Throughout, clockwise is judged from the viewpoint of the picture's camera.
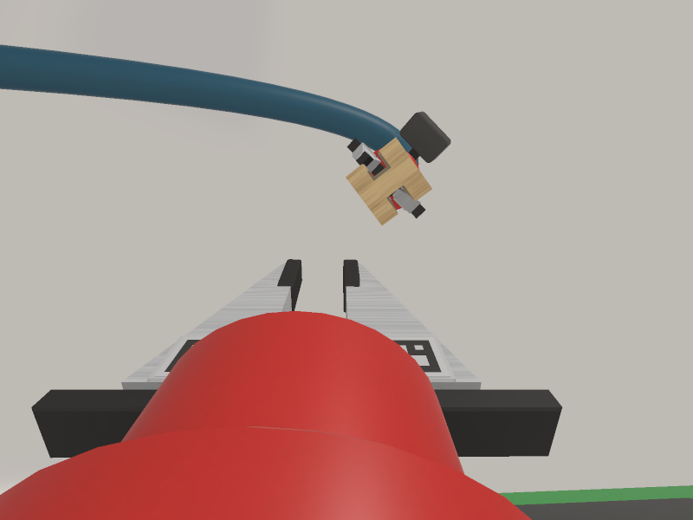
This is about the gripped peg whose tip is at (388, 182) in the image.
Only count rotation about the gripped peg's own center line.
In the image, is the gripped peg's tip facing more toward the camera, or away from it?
Toward

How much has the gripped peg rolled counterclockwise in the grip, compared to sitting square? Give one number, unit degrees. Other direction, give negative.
-8.0
